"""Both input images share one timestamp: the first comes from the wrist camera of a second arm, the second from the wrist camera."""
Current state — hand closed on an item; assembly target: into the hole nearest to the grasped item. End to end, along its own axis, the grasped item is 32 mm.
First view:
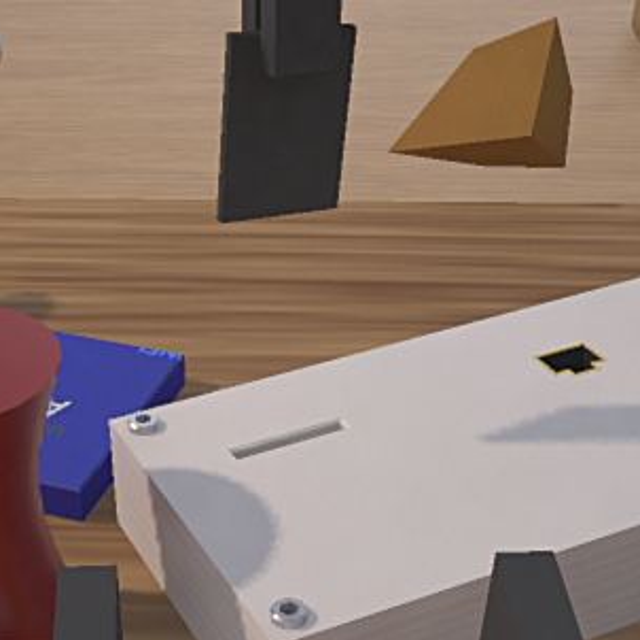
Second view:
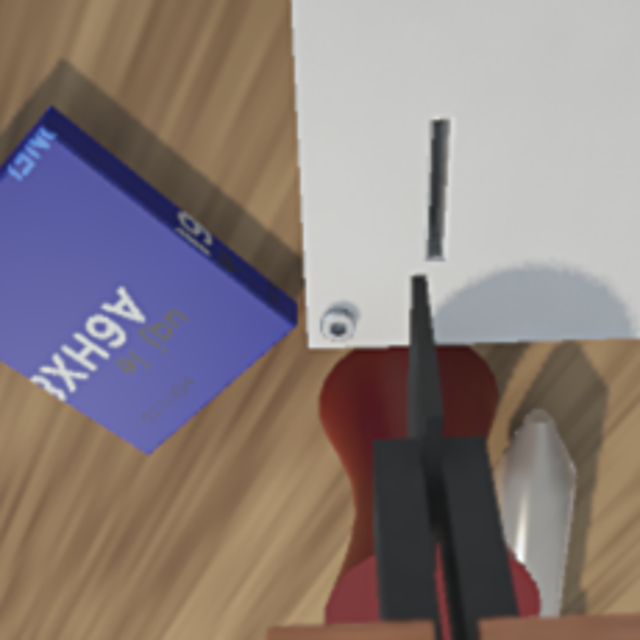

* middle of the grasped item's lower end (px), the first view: [277, 214]
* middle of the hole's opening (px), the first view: [289, 438]
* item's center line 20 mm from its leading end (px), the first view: [286, 102]
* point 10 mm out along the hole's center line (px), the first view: [290, 396]
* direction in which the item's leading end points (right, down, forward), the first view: [-0.04, 0.78, 0.62]
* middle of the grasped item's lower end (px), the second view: [416, 355]
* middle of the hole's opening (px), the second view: [438, 193]
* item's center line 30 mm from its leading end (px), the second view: [429, 494]
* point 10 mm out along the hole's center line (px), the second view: [444, 223]
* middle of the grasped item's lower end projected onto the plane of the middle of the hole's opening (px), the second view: [395, 192]
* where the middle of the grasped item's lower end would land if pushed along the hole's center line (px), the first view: [275, 420]

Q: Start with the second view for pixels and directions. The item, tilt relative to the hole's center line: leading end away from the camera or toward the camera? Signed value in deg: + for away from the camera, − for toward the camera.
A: +5

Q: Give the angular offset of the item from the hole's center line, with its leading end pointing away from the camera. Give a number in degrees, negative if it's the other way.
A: +5

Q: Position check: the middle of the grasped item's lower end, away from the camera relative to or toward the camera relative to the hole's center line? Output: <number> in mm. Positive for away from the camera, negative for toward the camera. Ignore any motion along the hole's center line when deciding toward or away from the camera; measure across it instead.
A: -1.5

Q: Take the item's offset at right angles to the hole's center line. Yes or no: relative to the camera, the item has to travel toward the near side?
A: No

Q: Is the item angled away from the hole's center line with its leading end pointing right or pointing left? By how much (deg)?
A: right, 1°

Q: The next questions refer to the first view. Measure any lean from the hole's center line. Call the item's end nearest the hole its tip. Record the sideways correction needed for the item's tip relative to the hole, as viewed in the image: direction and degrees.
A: Right, 4°

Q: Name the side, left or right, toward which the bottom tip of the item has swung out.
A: left

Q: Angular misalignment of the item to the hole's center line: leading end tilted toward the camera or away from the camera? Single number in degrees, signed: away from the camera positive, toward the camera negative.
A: -4
